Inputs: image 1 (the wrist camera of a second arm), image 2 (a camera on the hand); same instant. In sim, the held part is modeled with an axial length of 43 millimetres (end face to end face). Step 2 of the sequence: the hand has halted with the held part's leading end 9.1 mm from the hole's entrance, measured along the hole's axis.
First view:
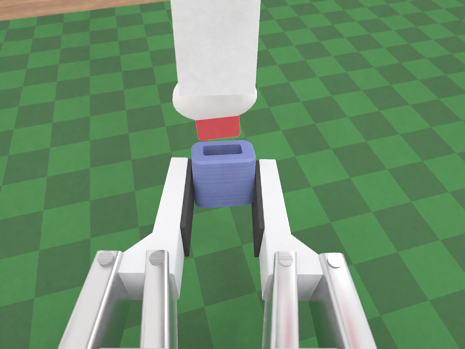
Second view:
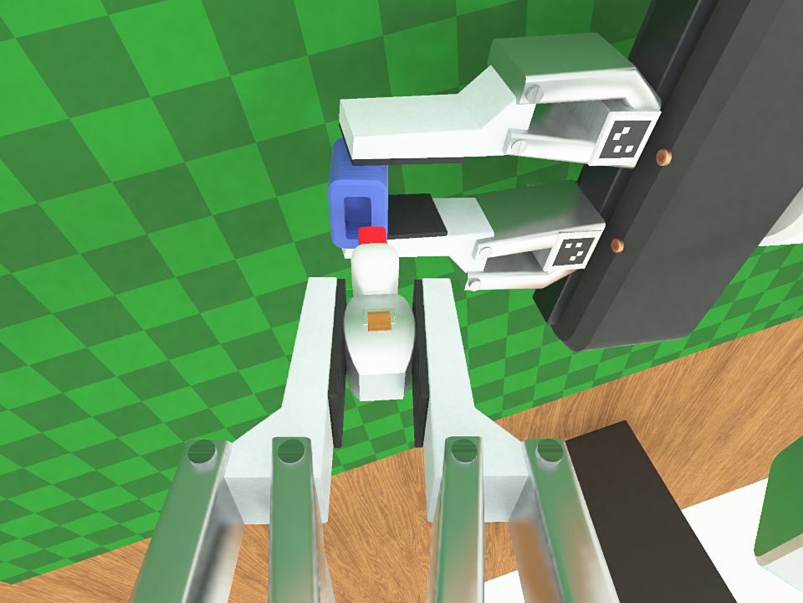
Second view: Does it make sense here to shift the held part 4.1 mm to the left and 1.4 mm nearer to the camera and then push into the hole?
Not yet. Swing the held part's back end 4° to the left and 4° nearer to the camera, pivoting on its tip. Then make that move, and slide it straight in.

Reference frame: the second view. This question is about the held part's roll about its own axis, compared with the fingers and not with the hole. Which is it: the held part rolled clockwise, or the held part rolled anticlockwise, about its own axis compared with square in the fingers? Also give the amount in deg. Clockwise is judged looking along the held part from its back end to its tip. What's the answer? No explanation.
0°

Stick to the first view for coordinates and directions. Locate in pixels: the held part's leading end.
(218, 133)

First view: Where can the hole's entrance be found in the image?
(222, 149)

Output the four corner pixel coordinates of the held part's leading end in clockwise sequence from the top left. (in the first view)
(198, 130), (237, 126), (239, 136), (199, 140)

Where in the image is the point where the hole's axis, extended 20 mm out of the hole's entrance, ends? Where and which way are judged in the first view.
(221, 99)

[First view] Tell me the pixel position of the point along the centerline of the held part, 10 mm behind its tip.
(216, 107)

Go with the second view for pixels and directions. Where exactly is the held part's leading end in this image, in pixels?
(372, 245)

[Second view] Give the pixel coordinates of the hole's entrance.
(357, 218)

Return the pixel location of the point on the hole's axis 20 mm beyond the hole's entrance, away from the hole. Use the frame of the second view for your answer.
(355, 269)

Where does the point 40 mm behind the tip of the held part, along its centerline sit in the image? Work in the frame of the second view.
(381, 375)

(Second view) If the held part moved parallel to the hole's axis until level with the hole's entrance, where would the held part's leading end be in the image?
(372, 223)

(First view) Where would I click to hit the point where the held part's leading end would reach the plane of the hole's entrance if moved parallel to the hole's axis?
(219, 155)

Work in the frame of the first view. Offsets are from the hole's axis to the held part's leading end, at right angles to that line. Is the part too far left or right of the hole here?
left

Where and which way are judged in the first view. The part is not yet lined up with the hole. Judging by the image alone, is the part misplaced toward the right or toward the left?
Toward the left

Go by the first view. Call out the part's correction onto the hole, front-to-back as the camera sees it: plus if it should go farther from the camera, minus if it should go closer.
+4.1 mm

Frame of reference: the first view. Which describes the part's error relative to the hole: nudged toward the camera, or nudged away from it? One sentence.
It's nudged toward the camera.
